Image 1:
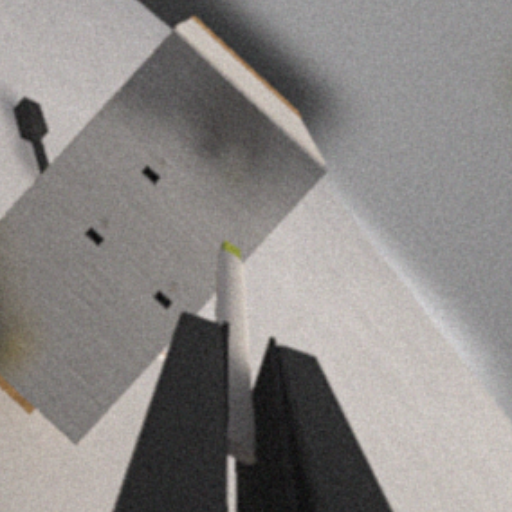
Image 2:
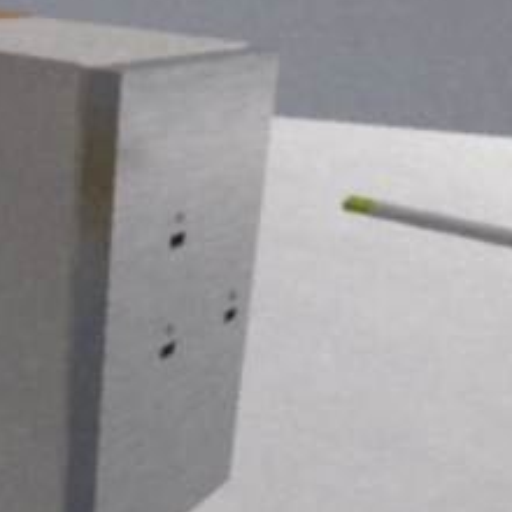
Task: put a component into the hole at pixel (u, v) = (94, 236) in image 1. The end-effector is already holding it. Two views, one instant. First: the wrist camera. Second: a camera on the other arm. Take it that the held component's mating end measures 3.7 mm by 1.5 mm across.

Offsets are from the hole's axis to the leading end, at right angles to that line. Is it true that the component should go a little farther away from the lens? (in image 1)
Yes
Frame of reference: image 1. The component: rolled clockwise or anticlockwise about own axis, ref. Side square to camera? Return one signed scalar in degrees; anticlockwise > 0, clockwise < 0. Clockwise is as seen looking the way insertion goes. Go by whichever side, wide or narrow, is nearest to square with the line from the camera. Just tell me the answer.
-35
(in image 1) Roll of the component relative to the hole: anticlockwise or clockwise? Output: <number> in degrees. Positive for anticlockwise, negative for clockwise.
9
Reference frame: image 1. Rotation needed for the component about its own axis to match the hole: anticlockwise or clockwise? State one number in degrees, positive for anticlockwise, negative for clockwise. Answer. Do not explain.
-9
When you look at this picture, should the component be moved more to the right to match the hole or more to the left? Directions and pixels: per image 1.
left
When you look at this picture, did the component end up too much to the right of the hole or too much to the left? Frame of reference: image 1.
right
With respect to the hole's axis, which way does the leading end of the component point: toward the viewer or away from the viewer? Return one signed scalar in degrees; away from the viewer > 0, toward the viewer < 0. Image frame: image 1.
-1
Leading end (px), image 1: (230, 247)
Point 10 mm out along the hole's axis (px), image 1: (83, 256)
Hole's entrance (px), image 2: (167, 350)
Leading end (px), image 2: (346, 202)
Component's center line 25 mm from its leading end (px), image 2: (501, 235)
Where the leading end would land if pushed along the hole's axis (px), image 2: (238, 179)
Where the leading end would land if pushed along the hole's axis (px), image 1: (230, 208)
